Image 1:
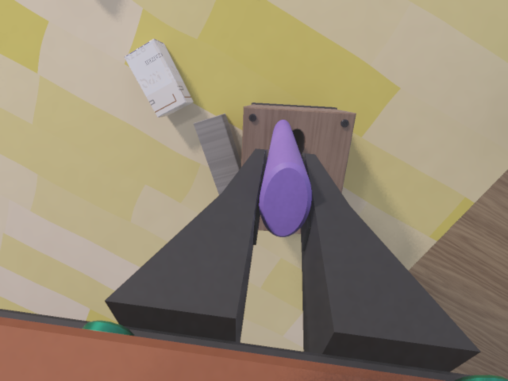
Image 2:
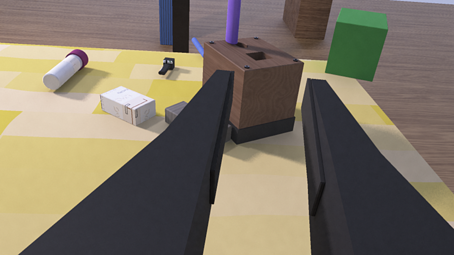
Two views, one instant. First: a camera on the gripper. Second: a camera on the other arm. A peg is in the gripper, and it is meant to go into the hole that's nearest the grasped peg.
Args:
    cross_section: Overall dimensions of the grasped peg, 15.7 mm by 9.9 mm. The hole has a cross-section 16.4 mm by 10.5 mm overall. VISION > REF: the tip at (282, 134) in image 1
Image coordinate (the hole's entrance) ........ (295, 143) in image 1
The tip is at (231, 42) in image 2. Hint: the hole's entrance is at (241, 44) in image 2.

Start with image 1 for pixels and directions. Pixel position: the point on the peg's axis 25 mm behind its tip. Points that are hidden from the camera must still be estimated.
(282, 141)
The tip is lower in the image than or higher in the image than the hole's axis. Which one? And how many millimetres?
5.4 mm higher
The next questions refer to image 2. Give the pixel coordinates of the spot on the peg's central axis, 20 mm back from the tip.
(233, 20)
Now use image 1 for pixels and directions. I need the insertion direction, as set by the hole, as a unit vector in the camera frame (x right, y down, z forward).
[0.09, -0.34, 0.94]
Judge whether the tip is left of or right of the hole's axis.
left
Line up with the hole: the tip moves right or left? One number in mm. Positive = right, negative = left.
8.0
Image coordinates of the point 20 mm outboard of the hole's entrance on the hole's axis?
(298, 150)
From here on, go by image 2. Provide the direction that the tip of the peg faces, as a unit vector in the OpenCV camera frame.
[-0.07, 0.85, 0.52]
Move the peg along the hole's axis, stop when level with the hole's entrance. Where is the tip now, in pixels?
(231, 44)
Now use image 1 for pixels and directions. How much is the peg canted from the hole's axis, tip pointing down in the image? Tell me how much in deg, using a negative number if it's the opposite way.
0
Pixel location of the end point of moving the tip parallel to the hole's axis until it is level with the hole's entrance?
(282, 134)
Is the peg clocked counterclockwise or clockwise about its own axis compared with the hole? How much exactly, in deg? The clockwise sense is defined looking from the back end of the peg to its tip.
2° clockwise
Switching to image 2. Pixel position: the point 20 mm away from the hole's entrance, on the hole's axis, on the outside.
(243, 23)
